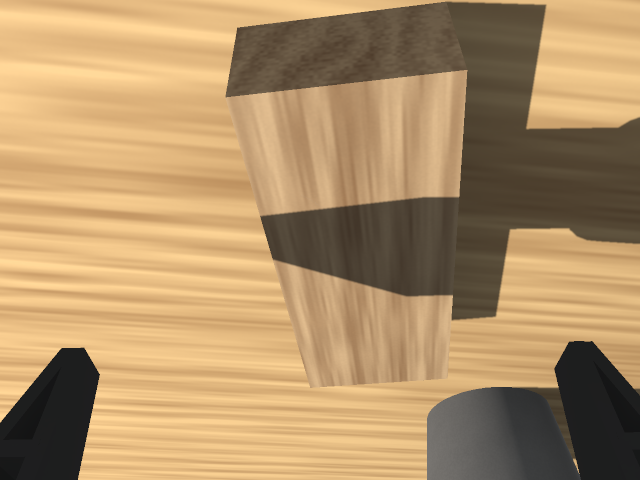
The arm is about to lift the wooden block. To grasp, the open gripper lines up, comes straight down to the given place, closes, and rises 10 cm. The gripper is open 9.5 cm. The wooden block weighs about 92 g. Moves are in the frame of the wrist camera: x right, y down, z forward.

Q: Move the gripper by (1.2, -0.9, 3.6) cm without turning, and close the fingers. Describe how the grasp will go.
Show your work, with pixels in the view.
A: Open fingertips: (188, 300) and (549, 295)
Their height above the table: 3.4 cm
Way in: clear.
Between the pads: nothing. They close 0.6 cm short of it.
Answer: The fingers miss it, and close on air.
